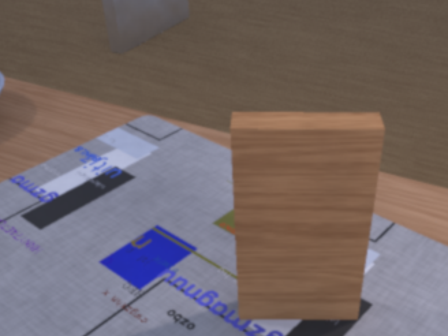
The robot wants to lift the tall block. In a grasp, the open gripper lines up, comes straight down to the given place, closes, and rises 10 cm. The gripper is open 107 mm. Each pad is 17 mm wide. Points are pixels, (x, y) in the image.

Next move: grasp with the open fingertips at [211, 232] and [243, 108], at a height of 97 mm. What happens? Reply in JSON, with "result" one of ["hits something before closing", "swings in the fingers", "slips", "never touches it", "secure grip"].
{"result": "secure grip"}
